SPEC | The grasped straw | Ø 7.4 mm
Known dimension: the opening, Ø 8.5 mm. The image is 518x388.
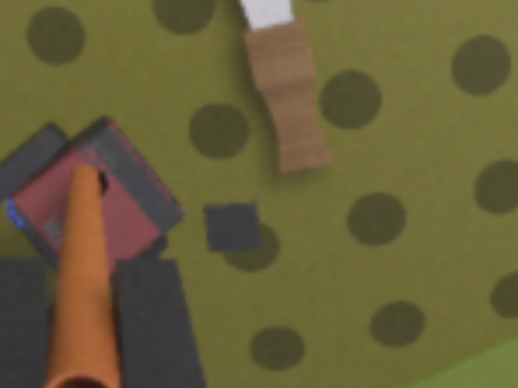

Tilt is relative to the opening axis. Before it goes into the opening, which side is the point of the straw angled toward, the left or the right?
It's angled toward the right.
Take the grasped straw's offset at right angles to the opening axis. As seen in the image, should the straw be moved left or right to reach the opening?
Right
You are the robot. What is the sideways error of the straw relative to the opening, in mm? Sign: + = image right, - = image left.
-2.5 mm
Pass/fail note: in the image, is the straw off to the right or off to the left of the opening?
Off to the left
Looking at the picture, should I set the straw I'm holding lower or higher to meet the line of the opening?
lower
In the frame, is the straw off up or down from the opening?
up
